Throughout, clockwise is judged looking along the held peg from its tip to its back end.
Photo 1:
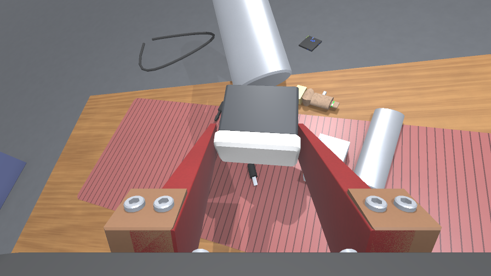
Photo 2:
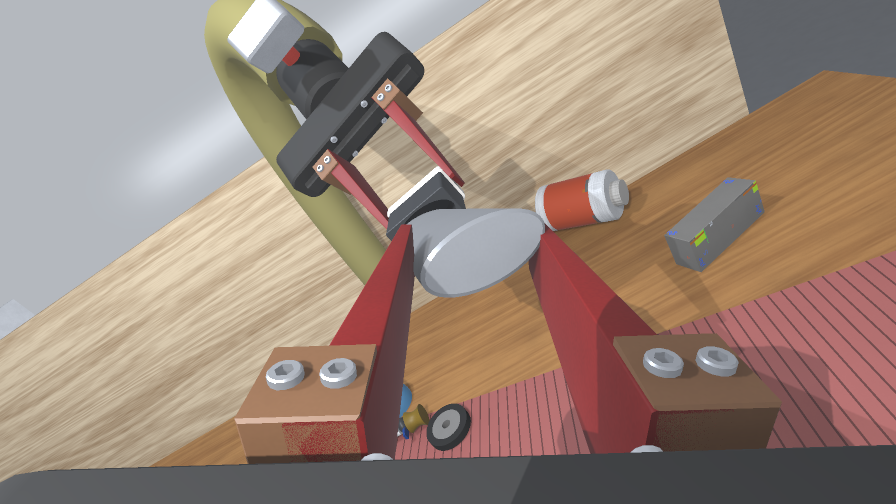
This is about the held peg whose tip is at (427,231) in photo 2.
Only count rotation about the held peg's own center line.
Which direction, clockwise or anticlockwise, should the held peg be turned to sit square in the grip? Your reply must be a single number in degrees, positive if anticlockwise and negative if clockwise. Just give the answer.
25
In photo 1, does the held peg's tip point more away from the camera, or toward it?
Toward
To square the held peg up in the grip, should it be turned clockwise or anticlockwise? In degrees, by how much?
Anticlockwise, 25 degrees
